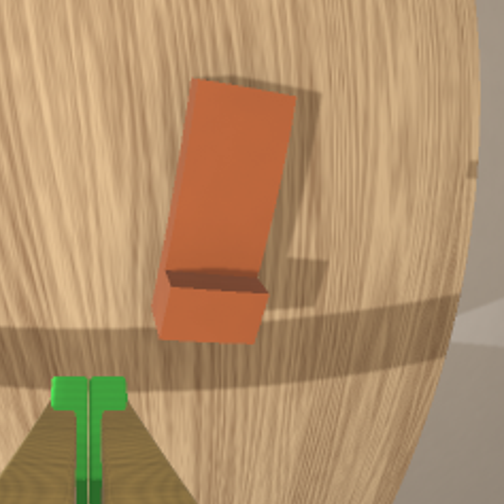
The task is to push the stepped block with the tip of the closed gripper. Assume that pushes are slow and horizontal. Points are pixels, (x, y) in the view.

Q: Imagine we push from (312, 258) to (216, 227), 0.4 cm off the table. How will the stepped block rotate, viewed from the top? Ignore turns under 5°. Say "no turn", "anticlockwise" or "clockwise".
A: no turn
